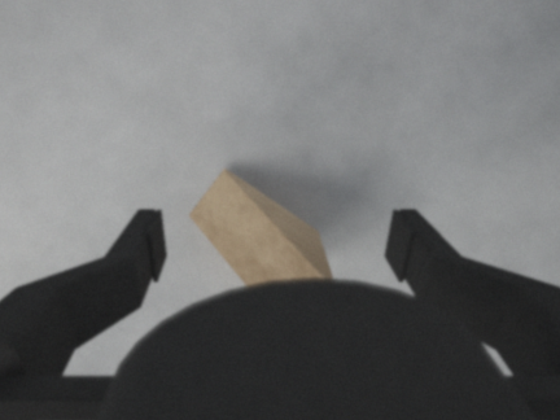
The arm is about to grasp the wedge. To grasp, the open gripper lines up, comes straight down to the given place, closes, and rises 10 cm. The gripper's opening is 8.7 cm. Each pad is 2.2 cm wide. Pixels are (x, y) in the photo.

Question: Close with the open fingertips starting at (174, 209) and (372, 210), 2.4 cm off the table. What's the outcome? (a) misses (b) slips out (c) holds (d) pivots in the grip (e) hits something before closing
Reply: b
